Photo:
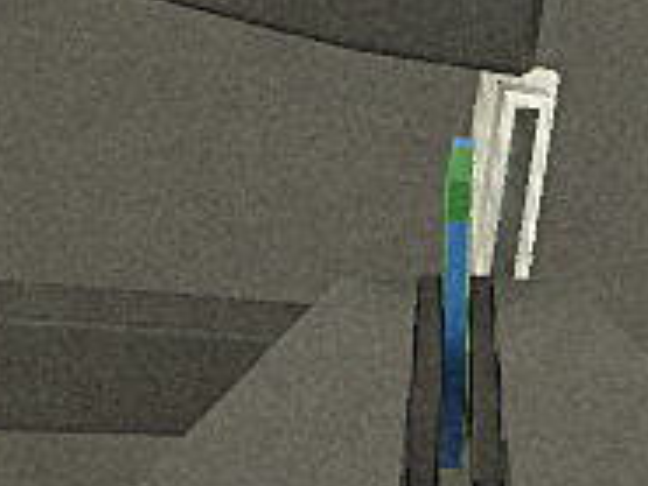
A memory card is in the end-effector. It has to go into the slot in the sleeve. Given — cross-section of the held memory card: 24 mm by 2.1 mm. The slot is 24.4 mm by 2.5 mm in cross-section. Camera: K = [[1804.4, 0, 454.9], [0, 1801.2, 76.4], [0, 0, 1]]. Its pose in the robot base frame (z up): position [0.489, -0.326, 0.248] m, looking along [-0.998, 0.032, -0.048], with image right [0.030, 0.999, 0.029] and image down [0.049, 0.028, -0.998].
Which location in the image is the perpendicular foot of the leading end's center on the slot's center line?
(512, 233)

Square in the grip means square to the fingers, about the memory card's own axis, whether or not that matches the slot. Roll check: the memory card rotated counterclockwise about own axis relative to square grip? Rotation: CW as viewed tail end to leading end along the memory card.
no

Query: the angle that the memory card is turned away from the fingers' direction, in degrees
9.4°

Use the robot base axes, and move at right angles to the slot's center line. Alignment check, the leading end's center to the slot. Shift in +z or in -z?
+z

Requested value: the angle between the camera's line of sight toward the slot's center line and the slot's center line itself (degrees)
9.5°

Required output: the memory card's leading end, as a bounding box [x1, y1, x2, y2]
[446, 138, 474, 379]

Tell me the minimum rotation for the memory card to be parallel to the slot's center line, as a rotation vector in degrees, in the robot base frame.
[0, 0, 3]

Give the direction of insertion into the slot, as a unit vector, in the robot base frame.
[-1.00, 0.00, 0.02]

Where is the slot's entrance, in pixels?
(509, 225)

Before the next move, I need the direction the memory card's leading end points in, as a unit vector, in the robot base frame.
[-1.00, 0.05, 0.02]

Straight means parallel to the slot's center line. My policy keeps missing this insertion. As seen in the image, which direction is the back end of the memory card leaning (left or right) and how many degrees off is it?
Left, 2.7 degrees

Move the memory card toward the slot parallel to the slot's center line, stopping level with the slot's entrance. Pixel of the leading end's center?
(458, 250)

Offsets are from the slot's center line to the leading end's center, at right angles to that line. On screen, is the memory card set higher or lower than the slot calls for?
lower

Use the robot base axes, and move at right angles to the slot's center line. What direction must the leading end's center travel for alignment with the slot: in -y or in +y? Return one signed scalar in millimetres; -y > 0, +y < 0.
-5.1

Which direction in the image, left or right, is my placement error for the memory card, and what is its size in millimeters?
Left, 5.1 mm

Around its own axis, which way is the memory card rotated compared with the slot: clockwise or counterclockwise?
counterclockwise

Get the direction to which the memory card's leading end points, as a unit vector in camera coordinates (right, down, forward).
[0.02, -0.07, 1.00]

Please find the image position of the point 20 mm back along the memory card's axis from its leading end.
(457, 297)

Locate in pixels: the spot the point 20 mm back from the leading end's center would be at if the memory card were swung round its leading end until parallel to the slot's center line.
(467, 299)
